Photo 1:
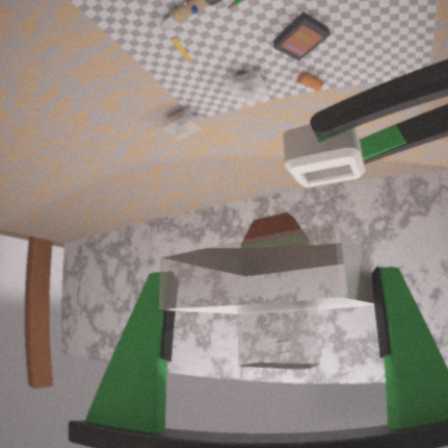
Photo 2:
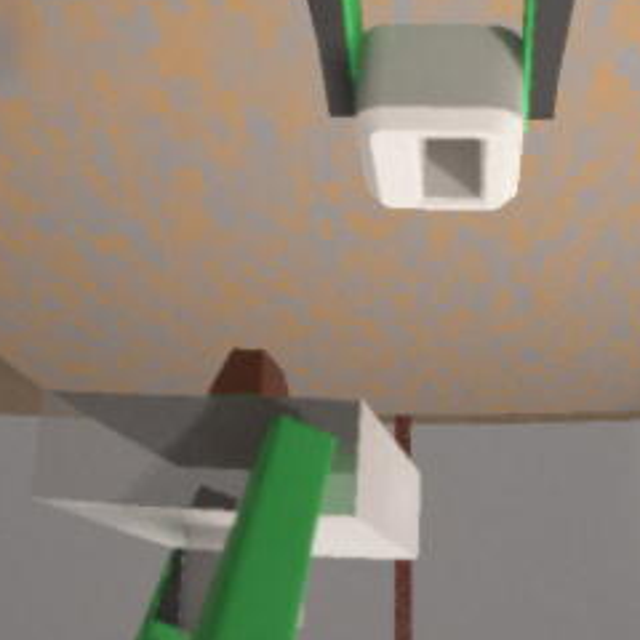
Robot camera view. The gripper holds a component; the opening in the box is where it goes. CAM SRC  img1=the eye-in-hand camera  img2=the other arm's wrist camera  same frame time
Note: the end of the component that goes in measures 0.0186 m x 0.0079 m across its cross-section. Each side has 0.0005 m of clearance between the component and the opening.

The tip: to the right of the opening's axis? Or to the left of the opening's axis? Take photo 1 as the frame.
left
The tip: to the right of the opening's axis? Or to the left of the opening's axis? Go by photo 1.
left
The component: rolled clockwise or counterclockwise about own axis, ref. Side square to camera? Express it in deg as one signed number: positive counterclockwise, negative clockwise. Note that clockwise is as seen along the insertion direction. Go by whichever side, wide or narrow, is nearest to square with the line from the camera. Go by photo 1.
+28
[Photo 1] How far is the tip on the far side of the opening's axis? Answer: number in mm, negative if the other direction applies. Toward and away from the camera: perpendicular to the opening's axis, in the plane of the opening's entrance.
-24
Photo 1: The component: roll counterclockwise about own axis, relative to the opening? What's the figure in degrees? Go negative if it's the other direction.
+6
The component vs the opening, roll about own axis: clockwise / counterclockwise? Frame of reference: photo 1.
counterclockwise
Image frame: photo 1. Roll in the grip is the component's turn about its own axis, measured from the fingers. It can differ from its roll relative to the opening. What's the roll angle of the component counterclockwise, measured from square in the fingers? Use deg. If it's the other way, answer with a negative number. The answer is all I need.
+28
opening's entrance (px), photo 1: [327, 174]
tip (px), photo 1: [273, 218]
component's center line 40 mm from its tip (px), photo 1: [278, 356]
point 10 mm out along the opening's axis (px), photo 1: [330, 197]
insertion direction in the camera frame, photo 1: [-0.02, -0.98, 0.19]
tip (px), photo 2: [258, 360]
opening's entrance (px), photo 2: [450, 173]
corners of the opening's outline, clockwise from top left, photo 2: [416, 139], [481, 141], [480, 203], [422, 202]
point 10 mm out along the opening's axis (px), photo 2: [448, 236]
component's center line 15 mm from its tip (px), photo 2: [250, 457]
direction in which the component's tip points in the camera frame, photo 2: [0.02, -0.91, 0.42]
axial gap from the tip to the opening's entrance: 26 mm
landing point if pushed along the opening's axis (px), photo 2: [274, 206]
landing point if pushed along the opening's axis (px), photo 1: [270, 145]
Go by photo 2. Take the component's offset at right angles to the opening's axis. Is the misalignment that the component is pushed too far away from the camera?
Yes
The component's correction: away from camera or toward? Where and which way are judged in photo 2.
Toward the camera.
